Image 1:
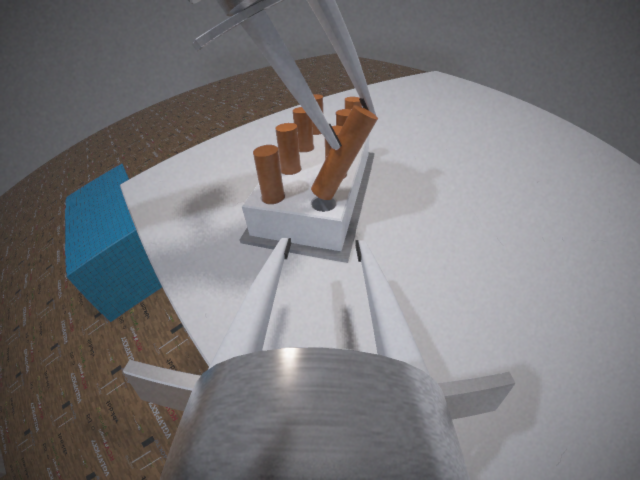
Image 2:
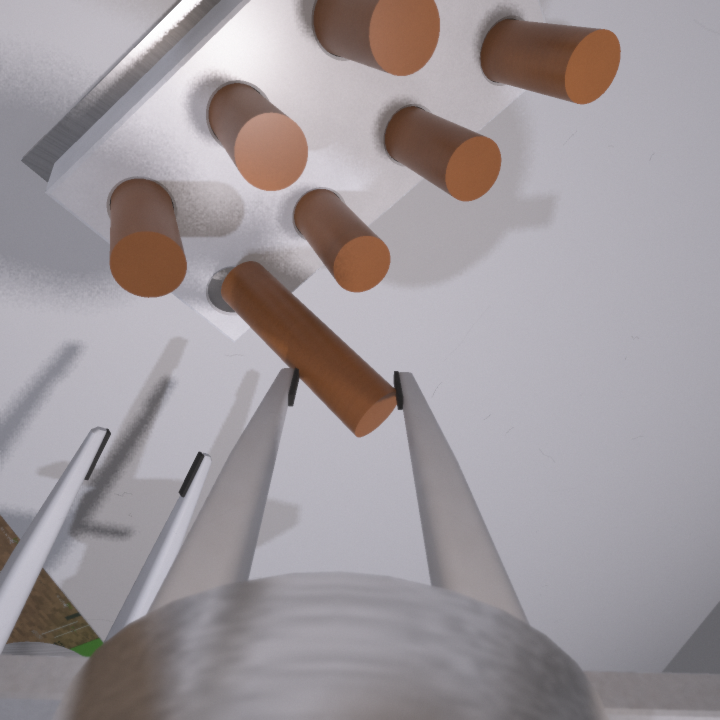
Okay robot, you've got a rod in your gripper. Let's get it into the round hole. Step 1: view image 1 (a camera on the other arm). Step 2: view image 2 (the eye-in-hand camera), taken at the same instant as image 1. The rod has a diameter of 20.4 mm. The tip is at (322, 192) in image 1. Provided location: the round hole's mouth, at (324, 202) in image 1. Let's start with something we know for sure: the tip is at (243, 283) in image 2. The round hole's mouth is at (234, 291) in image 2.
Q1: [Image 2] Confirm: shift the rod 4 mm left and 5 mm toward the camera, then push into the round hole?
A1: Not yet. That move goes the wrong way. Tilt the rod's back end 18° left and 19° toward the camera, pivoting on its tip. Move the rod 4 mm left and 5 mm away from the camera. Then guide it straight in.
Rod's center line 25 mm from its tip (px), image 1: (334, 168)
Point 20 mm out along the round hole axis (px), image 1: (323, 183)
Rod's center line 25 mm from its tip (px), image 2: (281, 320)
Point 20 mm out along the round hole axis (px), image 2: (243, 315)
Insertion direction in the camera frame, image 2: [-0.35, -0.56, 0.75]
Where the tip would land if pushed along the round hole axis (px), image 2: (240, 276)
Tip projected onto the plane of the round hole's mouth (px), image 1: (322, 198)
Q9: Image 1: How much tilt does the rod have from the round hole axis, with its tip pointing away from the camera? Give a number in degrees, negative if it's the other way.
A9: -3
